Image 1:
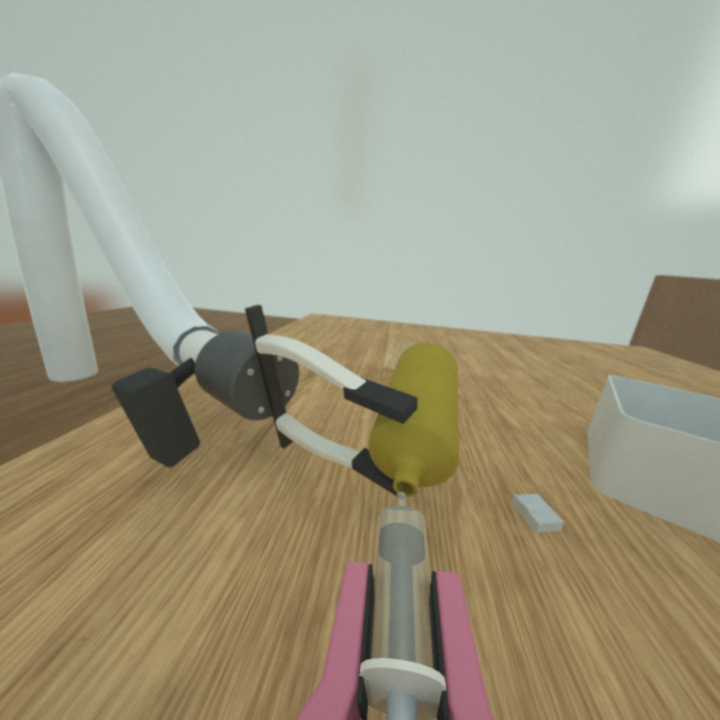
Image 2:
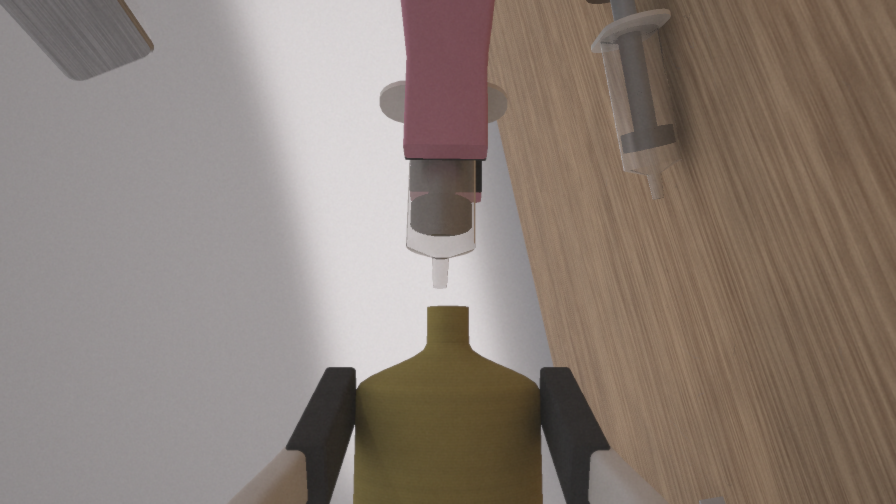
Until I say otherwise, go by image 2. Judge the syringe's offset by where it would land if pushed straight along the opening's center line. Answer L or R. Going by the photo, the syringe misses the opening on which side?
L
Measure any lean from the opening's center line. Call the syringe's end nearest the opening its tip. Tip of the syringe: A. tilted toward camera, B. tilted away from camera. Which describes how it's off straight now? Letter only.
A
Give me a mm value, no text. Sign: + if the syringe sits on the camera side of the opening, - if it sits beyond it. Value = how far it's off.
0.9
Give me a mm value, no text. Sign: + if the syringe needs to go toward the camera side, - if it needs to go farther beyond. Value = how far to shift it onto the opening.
-0.9
